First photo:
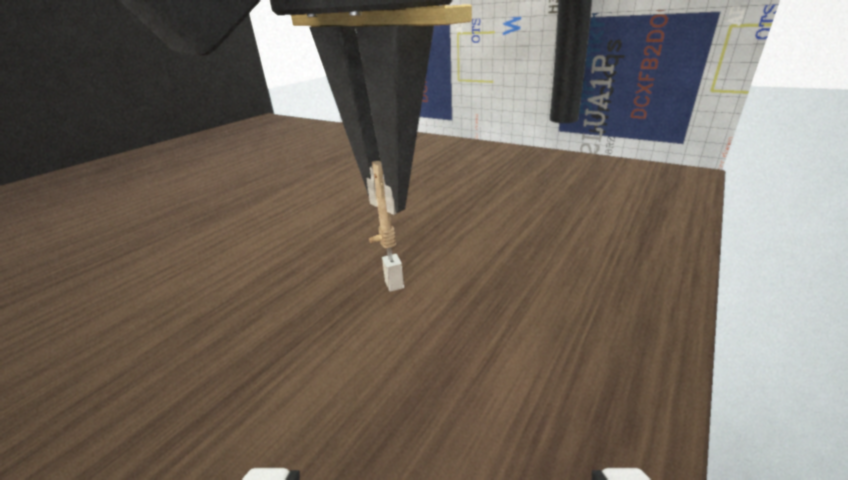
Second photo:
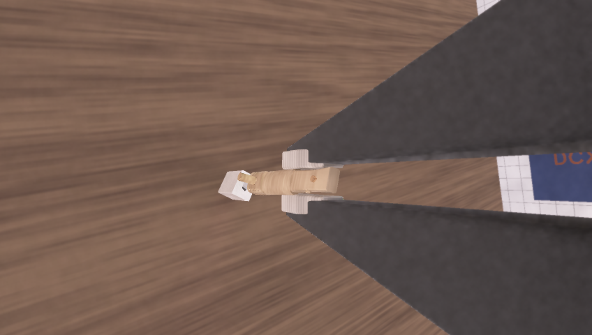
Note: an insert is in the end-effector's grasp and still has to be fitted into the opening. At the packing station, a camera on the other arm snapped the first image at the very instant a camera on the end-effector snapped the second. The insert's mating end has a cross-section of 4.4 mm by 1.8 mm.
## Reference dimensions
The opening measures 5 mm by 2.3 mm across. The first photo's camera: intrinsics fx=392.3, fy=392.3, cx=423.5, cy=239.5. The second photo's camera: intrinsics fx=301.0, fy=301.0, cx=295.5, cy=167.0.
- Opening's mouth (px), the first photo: [391, 260]
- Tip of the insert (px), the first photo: [390, 259]
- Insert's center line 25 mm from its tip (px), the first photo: [385, 225]
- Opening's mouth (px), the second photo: [245, 185]
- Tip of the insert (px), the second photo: [244, 184]
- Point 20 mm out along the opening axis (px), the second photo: [265, 186]
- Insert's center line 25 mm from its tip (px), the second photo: [270, 182]
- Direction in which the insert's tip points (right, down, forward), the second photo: [-0.56, 0.07, 0.82]
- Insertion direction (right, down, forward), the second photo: [-0.56, 0.04, 0.83]
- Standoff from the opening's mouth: 0.0002 m
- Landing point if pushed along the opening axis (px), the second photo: [244, 184]
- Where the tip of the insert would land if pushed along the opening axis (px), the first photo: [390, 260]

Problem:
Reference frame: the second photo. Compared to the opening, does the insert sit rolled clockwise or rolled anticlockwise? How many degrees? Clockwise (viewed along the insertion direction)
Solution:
Unclear from this view: probably between 6 deg anticlockwise and 35 deg anticlockwise. I'd look again from closer, or from another side.

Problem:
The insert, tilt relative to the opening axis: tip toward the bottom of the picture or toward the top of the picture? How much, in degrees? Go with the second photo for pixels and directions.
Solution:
1 deg down

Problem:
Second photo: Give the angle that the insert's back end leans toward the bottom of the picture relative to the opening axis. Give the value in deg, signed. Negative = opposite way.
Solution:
-1

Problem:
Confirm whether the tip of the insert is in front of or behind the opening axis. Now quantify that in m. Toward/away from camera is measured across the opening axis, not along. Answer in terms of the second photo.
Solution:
0.0004 m in front

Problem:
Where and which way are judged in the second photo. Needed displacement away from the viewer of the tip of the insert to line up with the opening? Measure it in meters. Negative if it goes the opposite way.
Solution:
0.0004

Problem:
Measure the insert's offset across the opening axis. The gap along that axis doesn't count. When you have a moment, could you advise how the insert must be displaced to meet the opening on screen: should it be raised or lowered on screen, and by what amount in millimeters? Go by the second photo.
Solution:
Lowered, 0.8 mm

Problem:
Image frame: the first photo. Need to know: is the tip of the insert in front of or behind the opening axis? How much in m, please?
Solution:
0.0004 m behind
